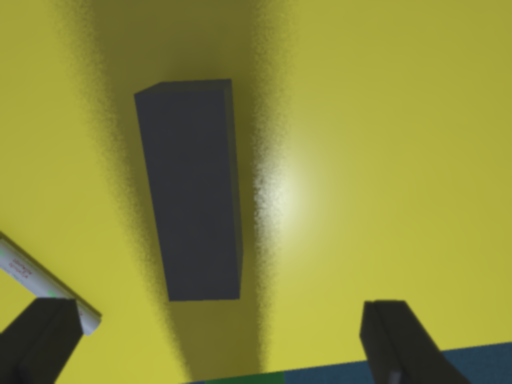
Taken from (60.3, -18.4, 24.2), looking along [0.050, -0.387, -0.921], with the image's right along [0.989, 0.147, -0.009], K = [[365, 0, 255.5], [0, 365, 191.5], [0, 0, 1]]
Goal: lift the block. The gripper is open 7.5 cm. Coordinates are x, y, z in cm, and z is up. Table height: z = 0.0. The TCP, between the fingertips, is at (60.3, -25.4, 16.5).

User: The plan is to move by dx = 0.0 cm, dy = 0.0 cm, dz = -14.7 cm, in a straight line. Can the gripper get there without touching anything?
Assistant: No

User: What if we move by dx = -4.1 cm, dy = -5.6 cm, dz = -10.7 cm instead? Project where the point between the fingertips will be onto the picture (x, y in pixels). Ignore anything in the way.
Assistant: (159, 254)

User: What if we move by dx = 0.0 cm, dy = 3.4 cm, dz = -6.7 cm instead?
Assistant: (246, 133)

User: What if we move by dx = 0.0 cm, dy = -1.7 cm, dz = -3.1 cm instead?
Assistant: (223, 292)
